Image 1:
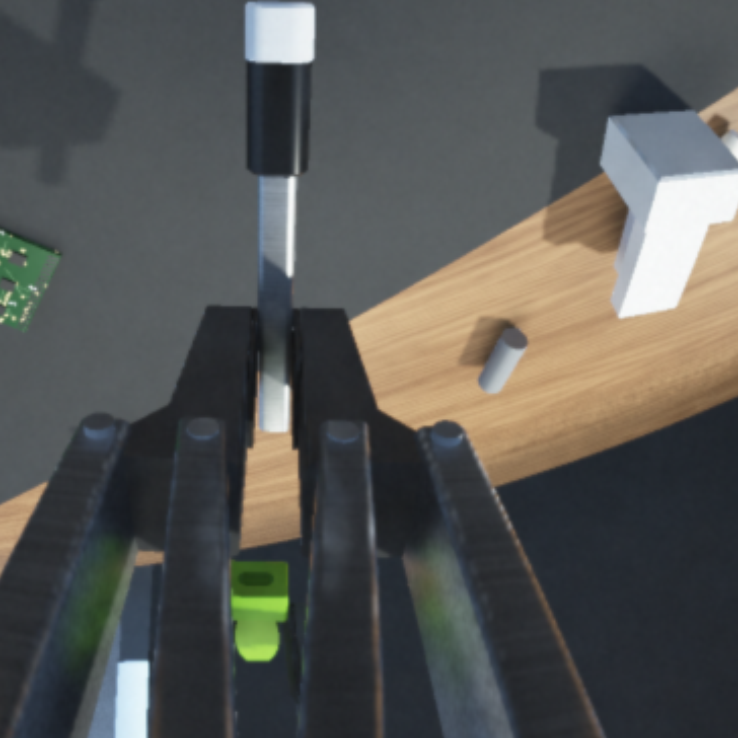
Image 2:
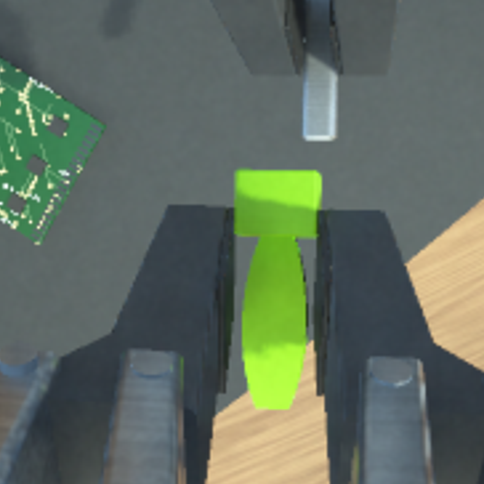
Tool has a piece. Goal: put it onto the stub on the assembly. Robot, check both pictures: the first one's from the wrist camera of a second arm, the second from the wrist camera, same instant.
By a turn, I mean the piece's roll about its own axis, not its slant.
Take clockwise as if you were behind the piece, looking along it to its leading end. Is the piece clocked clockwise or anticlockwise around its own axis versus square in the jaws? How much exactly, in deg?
anticlockwise, 7 deg
